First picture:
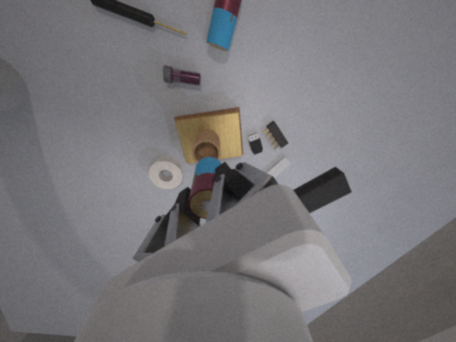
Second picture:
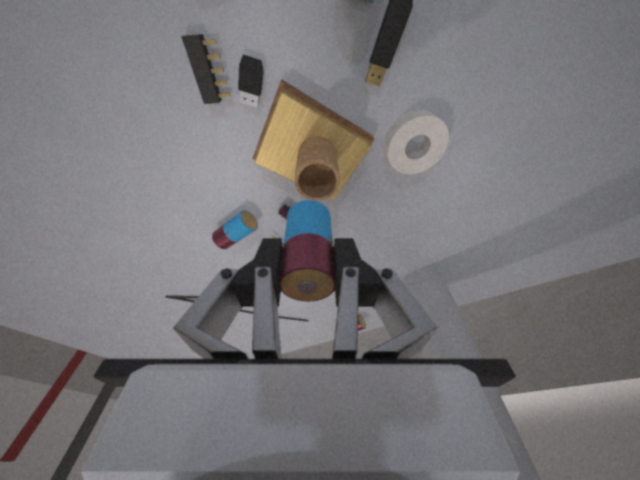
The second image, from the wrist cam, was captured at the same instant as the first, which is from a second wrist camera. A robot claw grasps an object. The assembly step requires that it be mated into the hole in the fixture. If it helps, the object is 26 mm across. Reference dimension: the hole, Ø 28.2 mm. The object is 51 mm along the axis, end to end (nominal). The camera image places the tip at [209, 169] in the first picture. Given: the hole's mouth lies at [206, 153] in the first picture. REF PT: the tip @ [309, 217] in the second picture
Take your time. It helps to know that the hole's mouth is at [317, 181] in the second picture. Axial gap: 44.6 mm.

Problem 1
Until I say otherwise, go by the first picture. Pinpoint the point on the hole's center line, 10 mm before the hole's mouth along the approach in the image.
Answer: [206, 157]
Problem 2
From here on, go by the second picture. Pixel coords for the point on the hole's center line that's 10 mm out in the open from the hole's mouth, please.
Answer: [317, 188]
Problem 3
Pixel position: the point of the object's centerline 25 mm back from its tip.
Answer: [308, 247]
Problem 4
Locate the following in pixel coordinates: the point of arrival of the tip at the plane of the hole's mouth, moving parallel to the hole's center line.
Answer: [310, 180]
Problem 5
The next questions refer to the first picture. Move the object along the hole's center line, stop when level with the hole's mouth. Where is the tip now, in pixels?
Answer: [210, 151]
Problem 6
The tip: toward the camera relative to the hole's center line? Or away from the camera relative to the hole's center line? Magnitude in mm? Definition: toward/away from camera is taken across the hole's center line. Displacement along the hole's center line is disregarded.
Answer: 2.9 mm toward
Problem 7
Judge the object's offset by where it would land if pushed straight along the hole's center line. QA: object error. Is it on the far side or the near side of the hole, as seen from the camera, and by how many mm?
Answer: Near side, 2.9 mm
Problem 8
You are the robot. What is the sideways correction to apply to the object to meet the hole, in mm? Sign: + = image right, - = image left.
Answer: -4.6 mm
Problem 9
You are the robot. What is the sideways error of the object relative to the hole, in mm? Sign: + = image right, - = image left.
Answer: +4.6 mm
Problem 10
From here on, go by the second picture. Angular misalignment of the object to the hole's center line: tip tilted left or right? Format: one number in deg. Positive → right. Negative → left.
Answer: 0
